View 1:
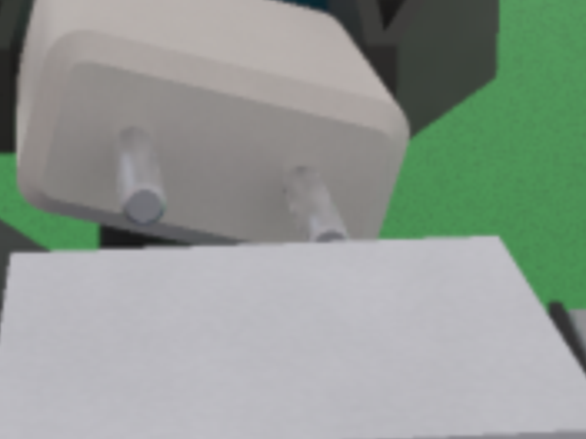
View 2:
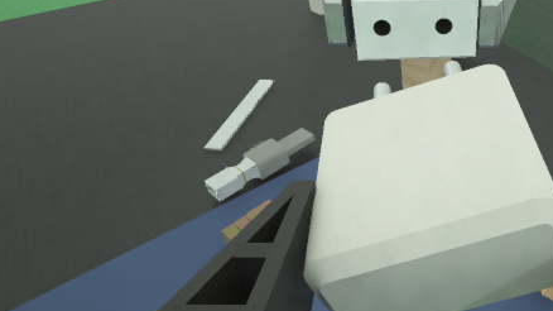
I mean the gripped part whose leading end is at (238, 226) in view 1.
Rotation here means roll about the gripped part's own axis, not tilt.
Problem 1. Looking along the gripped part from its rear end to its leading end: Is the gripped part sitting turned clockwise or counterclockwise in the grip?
counterclockwise
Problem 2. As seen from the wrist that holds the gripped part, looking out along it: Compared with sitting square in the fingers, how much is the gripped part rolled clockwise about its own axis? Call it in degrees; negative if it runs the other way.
-16.1
